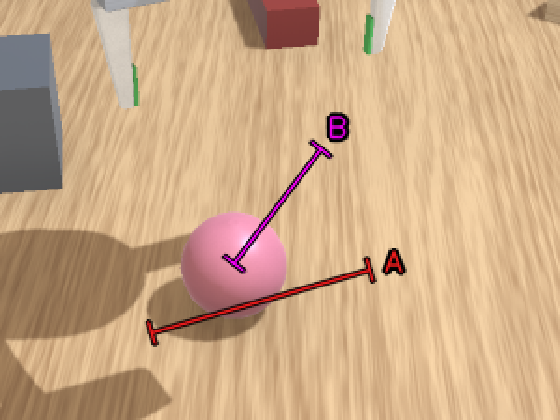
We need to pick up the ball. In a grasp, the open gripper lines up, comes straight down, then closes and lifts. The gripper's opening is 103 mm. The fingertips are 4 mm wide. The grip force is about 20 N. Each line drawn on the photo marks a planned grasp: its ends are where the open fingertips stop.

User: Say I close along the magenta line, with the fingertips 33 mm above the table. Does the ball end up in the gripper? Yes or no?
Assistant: No
